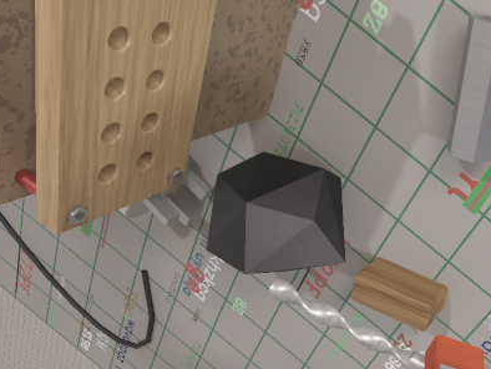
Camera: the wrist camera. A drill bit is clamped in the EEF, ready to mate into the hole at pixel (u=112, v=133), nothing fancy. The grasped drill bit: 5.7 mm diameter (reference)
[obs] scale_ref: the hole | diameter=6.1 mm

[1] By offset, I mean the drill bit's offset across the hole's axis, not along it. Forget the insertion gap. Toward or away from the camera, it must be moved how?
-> Toward the camera
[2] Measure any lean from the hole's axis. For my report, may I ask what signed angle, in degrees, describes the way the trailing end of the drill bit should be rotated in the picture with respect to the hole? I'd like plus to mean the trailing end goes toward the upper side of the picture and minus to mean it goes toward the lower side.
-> -7°
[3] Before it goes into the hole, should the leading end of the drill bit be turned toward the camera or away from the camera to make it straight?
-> away
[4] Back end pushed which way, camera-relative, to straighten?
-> Toward the camera.
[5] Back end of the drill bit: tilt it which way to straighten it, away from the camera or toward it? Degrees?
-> Toward the camera, 4°
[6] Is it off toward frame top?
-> No
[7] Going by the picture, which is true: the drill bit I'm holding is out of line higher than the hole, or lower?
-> lower
